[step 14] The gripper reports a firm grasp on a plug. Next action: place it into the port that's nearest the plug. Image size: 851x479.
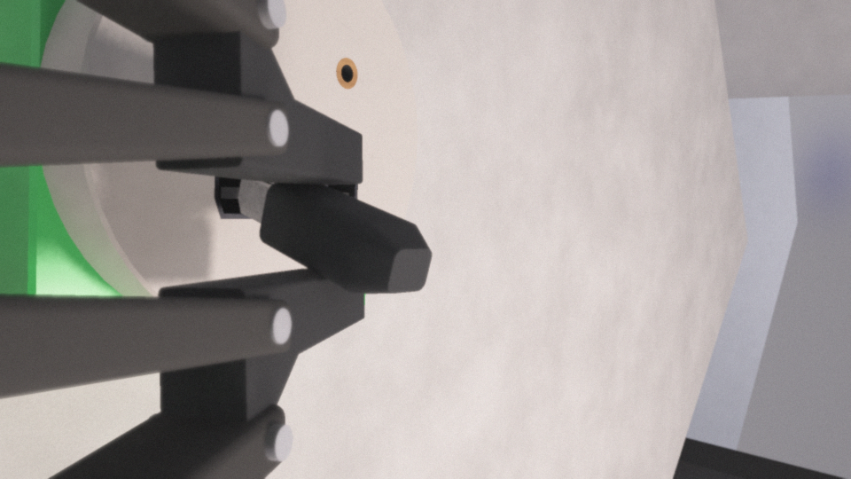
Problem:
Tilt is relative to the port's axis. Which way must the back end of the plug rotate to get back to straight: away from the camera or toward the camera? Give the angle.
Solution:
Away from the camera, 4°

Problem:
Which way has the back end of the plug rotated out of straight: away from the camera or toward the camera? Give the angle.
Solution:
Toward the camera, 4°

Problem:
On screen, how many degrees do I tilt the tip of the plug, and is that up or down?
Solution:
13°, down

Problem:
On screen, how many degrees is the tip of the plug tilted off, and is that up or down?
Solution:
13°, up
